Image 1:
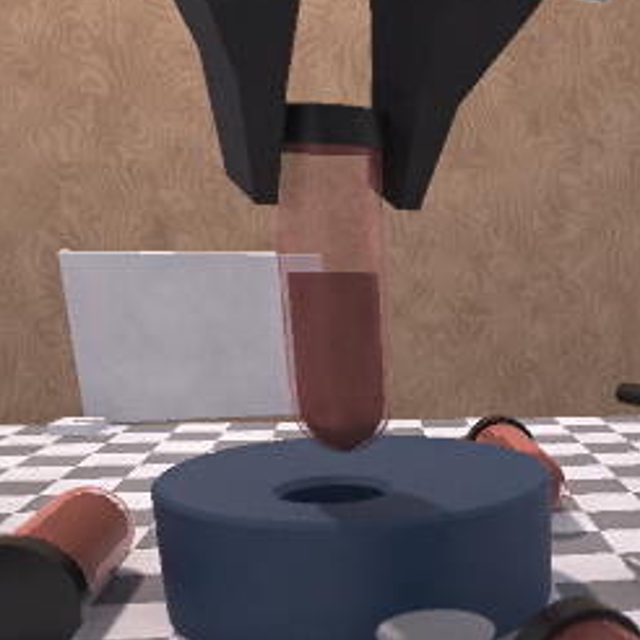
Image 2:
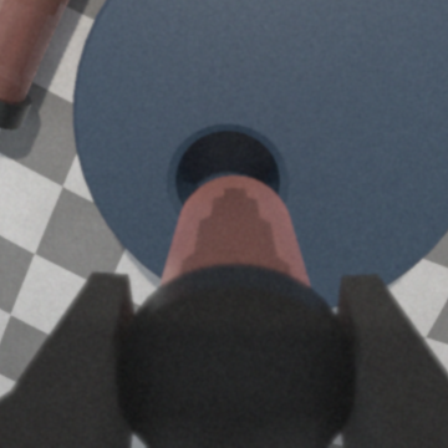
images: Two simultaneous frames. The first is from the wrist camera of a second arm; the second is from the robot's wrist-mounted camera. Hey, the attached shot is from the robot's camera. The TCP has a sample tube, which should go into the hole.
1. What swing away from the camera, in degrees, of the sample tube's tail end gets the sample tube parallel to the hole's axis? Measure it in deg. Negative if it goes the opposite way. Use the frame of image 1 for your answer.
0
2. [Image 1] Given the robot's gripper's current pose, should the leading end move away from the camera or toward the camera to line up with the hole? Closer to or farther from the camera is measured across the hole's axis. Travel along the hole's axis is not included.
away
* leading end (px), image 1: x=344, y=450
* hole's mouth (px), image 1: x=333, y=488
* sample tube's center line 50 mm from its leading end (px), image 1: x=330, y=228
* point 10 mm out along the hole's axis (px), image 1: x=330, y=448
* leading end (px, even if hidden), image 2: x=234, y=215
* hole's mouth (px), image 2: x=227, y=183
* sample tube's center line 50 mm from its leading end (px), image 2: x=235, y=310
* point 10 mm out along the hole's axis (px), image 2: x=227, y=194
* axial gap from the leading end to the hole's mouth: 10 mm
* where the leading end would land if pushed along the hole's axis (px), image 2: x=234, y=203
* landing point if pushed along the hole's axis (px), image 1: x=347, y=492
